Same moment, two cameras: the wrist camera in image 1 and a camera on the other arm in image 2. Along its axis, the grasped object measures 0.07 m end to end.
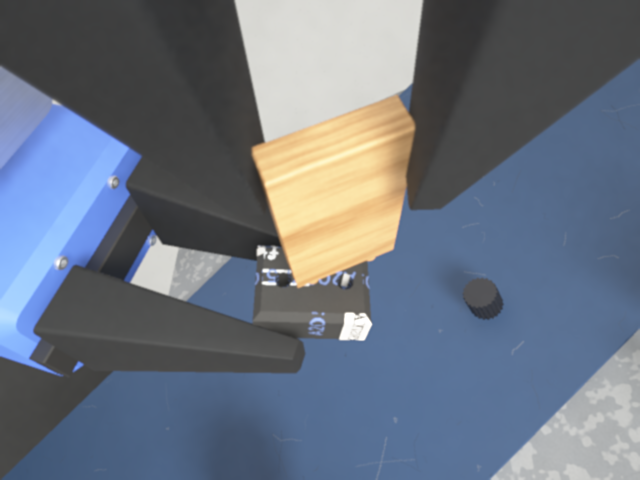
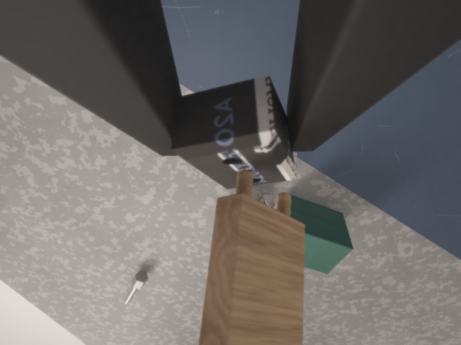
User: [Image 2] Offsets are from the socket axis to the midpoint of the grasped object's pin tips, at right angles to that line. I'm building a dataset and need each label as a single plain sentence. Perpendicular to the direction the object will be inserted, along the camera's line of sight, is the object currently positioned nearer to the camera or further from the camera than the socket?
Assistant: It is positioned further from the camera.
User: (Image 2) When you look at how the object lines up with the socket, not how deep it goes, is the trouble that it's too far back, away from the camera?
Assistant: Yes
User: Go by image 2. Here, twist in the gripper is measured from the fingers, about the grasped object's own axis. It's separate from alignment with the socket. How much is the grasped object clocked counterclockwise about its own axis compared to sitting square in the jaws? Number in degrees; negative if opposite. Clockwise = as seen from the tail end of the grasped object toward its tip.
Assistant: +21.9
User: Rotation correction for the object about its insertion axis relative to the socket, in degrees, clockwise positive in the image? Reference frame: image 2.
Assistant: +21.9
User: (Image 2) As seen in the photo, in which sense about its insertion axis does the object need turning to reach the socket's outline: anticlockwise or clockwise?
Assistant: clockwise
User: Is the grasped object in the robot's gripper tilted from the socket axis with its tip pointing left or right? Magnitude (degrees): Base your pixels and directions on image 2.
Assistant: 8.3° right
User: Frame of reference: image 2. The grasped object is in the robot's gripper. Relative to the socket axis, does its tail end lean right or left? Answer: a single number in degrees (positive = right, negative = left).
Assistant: -8.3
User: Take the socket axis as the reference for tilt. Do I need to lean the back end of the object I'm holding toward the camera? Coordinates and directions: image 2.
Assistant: No.
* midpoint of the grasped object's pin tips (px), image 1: [340, 266]
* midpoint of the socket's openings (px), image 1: [314, 280]
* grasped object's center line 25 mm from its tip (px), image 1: [339, 234]
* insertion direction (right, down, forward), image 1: [-0.08, 0.51, 0.86]
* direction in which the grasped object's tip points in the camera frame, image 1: [0.06, 0.41, 0.91]
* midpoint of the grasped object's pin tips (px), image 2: [266, 183]
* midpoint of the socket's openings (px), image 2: [243, 171]
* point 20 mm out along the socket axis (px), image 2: [248, 240]
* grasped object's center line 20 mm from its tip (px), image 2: [261, 248]
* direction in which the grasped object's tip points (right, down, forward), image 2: [0.10, -0.91, 0.40]
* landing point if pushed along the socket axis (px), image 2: [265, 177]
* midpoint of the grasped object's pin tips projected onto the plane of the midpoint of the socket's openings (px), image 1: [340, 269]
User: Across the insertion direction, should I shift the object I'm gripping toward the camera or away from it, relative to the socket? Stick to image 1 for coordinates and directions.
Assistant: I should shift it toward the camera.
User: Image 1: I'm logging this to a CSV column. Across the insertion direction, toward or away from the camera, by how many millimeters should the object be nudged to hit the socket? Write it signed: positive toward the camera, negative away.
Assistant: 6.0
